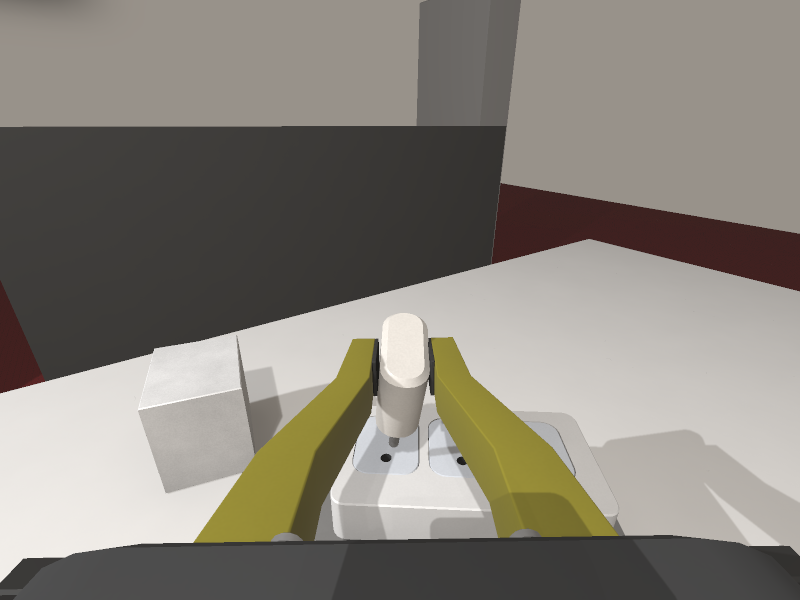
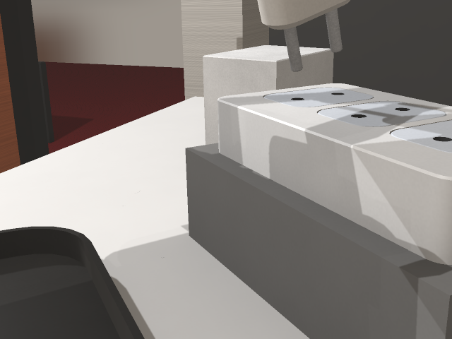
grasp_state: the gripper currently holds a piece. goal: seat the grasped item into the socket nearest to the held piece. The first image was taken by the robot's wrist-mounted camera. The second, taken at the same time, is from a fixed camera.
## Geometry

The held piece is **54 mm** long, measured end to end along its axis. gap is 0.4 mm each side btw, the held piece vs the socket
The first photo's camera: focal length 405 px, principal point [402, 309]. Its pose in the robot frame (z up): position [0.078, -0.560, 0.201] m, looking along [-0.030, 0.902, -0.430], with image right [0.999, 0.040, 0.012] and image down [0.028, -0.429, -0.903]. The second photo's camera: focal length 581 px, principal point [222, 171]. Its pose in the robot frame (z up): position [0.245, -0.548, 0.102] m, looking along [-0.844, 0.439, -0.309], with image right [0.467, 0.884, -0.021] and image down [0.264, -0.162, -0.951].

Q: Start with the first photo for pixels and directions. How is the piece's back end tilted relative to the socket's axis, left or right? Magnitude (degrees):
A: Right, 4°

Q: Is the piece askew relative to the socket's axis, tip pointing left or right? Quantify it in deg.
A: Left, 4°

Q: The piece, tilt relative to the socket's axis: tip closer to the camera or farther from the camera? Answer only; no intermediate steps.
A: Farther

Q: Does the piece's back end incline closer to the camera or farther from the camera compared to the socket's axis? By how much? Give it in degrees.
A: Closer, 17°

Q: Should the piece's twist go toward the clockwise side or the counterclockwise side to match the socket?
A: clockwise

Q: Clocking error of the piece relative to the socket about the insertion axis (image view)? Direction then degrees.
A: CCW 3 deg

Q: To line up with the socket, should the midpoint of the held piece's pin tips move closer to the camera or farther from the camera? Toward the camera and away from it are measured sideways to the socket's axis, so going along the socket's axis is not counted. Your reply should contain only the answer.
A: Farther

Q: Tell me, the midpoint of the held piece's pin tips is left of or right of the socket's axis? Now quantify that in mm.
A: Right, 3.0 mm

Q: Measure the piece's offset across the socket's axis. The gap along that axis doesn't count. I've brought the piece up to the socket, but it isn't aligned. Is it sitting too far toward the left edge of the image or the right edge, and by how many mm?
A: The right edge, 3.0 mm
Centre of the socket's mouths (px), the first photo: [387, 442]
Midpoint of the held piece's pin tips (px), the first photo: [394, 424]
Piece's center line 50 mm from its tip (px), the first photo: [404, 350]
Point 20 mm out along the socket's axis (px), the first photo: [387, 409]
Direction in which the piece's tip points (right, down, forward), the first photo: [-0.09, 0.74, 0.67]
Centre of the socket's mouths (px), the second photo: [318, 96]
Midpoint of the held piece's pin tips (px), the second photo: [317, 60]
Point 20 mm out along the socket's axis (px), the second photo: [319, 43]
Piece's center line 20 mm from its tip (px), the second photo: [308, 7]
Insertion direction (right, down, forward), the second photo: [0.02, 0.95, 0.31]
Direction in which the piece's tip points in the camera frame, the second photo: [0.23, 0.84, 0.50]
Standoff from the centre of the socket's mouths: 14.3 mm
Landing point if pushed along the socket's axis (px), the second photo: [316, 98]
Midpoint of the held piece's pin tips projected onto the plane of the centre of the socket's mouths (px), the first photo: [394, 448]

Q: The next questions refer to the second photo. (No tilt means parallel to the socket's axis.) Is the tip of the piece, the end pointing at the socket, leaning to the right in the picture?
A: Yes
